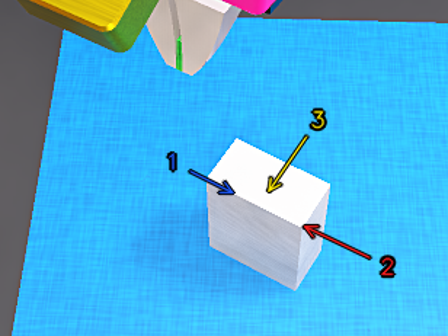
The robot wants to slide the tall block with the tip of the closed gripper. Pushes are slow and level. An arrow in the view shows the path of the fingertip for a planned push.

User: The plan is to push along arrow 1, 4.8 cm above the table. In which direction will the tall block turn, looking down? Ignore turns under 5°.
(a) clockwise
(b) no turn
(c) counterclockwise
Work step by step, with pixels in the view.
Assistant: The push goes from (190, 171) to (232, 192).
In the view, it goes mostly right.
The center of mass is at (266, 217). Projected to the push's height, it's at (267, 209).
The push's line passes through the center of mass.
Pushing right, through the center of mass, slides it with almost no turn.
Answer: b
